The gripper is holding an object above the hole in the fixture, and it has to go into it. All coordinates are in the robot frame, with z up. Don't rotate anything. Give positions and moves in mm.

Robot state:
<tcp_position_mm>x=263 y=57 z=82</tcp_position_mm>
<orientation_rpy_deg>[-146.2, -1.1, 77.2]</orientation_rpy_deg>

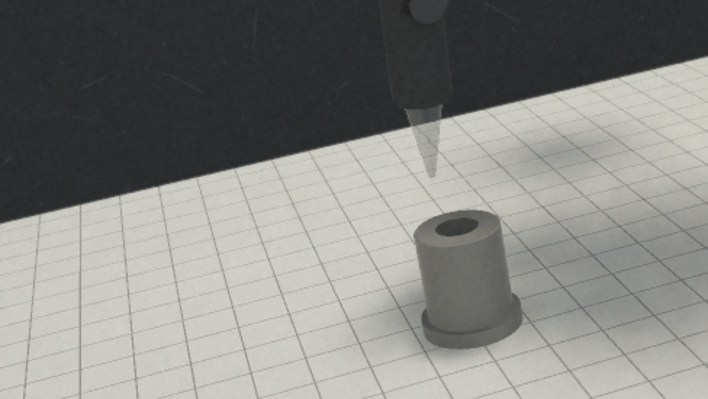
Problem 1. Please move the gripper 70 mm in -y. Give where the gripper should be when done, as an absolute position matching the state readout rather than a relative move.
x=263 y=-13 z=82

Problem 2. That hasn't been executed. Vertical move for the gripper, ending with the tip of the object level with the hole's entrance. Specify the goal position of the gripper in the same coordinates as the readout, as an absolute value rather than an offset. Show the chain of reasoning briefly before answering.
Now at x=263 y=57 z=82
Move by x=0 y=0 z=-3
x: 263 + 0 = 263
y: 57 + 0 = 57
z: 82 - 3 = 79
Answer: x=263 y=57 z=79
